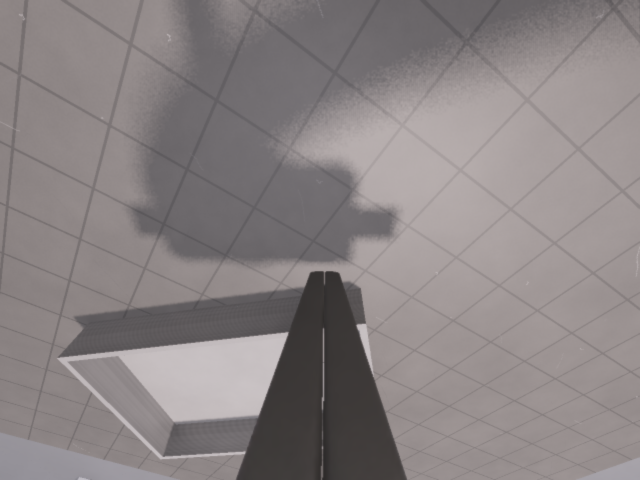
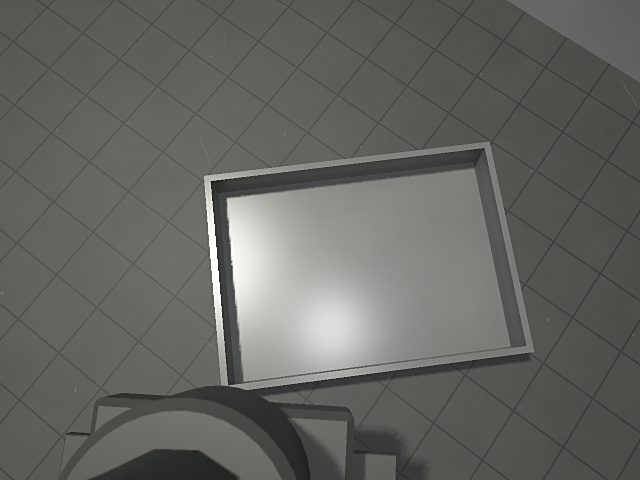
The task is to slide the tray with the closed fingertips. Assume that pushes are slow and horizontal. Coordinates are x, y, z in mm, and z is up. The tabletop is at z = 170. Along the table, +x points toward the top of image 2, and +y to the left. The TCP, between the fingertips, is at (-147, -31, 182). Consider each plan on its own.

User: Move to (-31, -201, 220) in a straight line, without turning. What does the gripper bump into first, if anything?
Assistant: The tray

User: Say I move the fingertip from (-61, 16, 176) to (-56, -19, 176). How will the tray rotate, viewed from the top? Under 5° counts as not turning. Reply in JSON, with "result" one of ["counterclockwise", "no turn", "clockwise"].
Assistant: {"result": "no turn"}

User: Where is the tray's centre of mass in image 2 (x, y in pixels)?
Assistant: (360, 266)

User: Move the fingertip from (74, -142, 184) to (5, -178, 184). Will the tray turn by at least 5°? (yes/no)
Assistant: yes

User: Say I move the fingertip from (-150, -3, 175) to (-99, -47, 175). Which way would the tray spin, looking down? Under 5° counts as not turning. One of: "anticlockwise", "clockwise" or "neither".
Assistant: clockwise

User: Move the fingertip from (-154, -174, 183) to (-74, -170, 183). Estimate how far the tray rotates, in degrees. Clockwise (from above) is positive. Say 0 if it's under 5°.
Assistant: -14
